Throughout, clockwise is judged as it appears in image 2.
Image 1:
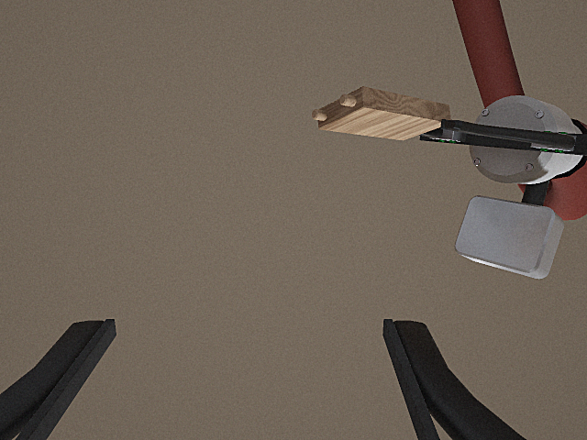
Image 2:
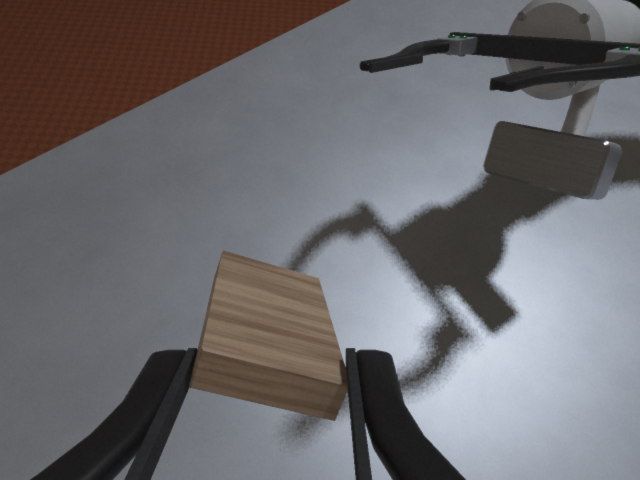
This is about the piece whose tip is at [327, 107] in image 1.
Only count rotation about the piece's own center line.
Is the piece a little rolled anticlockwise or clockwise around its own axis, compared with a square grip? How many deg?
20° clockwise
